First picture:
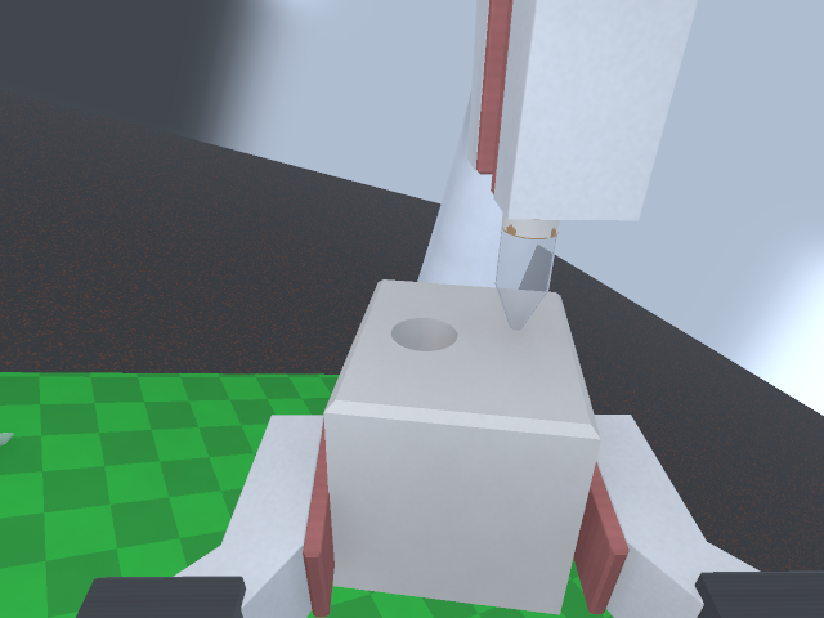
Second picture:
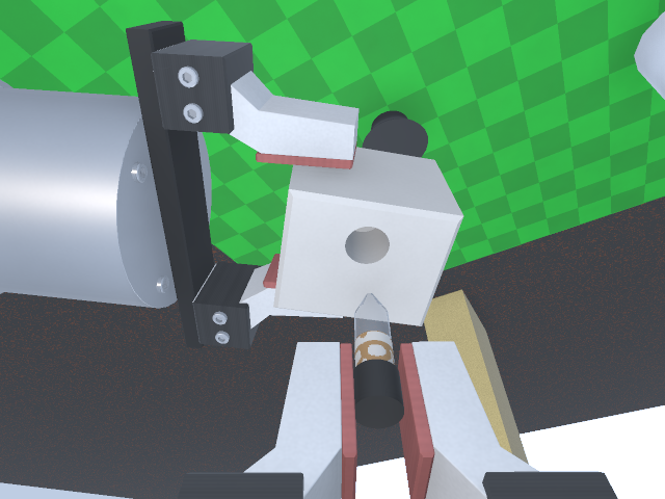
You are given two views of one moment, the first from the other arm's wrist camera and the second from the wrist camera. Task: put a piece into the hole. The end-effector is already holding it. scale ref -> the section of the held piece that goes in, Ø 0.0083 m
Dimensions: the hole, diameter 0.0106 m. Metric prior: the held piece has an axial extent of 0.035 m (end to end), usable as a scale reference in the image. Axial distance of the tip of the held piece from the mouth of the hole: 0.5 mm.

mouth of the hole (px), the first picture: (424, 333)
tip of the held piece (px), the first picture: (516, 326)
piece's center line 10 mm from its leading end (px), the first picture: (523, 271)
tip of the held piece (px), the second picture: (369, 296)
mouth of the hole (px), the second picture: (367, 245)
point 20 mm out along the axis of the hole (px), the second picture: (373, 299)
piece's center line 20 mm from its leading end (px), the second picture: (374, 354)
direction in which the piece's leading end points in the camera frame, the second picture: [0.02, -0.54, 0.84]
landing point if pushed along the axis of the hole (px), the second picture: (369, 294)
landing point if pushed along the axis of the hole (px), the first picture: (515, 329)
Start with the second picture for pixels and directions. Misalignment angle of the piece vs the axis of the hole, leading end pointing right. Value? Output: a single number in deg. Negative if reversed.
1
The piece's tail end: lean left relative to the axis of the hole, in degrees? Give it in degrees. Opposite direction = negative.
1
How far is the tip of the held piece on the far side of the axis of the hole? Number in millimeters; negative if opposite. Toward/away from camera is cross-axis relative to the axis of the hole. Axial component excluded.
15.1
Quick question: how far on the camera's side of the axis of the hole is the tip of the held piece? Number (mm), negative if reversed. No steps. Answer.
-15.1
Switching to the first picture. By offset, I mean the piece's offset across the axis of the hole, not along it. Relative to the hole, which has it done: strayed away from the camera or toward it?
away
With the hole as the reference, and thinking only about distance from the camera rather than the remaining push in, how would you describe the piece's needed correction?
Closer to the camera
